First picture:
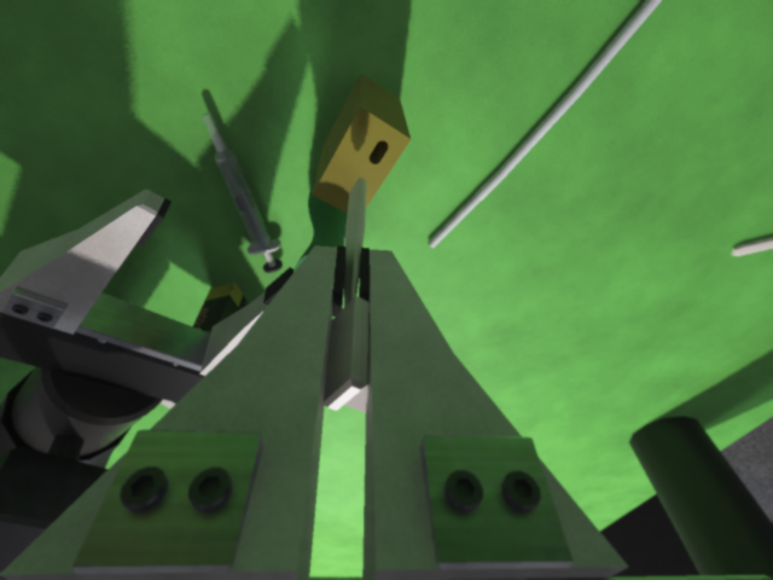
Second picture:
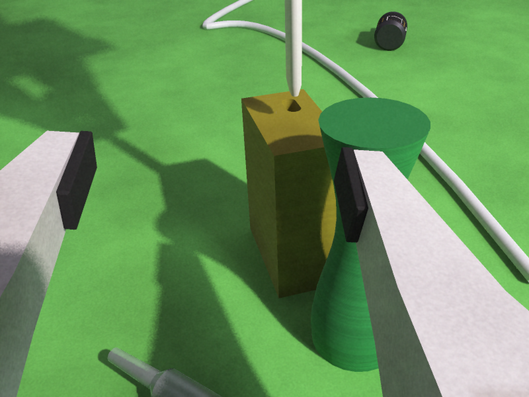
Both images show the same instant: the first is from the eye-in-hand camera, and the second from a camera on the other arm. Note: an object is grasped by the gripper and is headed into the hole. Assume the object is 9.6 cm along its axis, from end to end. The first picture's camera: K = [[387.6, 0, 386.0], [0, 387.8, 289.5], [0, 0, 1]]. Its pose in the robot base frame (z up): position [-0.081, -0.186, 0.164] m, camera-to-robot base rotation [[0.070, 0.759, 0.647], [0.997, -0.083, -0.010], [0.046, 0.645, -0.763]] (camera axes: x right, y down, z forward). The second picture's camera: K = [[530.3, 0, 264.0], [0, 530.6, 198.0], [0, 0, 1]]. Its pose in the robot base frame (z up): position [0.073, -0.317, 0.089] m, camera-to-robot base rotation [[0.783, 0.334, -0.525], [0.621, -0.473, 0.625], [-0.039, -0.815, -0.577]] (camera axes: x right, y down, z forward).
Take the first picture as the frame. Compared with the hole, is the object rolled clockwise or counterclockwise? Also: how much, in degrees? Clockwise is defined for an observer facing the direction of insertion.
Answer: clockwise, 5 degrees
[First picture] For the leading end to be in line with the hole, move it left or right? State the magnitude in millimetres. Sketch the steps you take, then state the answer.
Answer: Leading end at [358, 183], hole at [378, 152]
Gap along the axis ≈ 9.6 mm
Pushed straight in, it lands at [358, 172]
Its miss has a component of 20.7 px left
Scale that way ≈ 2.5 px/mm
Offset = 20.7 / 2.5 = 8.3 mm
So: right, 8.3 mm
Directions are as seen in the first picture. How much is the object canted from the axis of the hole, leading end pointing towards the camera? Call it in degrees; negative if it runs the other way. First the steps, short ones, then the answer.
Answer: If it were straight, the object would be seen about 25° from end-on
It's seen about 26° from end-on
Its back end leans 26 - 25 = 1° farther from the camera, so its leading end points closer to the camera
So: 1
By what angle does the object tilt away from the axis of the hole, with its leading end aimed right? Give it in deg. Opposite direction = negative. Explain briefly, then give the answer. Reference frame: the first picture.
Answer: Leading end at [358, 183]
50 mm back along its center line: [353, 261]
If it were straight, that would be at [356, 258]
The difference has a component of 3.8 px left
At about 3.45 px/mm, that's 3.8 / 3.45 = 1.1 mm
Its back end leans asin(1.1 / 50) = 1° that way, so its leading end points right
So: 1
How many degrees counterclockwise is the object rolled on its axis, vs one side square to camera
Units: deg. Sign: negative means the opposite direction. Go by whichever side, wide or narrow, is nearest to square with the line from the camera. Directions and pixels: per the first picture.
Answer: -31
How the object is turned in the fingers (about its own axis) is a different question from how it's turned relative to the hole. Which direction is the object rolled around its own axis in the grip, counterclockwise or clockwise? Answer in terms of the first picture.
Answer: clockwise
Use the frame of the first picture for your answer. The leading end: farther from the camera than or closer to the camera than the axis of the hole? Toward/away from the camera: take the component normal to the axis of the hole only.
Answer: farther
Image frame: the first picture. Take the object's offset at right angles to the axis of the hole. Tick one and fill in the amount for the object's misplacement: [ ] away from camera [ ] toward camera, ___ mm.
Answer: Away from camera, 8.2 mm
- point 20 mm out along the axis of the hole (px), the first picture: [380, 173]
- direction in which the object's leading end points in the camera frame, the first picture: [-0.02, -0.66, 0.75]
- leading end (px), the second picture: [293, 92]
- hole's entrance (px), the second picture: [291, 105]
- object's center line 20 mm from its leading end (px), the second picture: [293, 27]
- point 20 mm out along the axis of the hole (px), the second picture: [290, 46]
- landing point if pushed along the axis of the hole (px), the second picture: [293, 121]
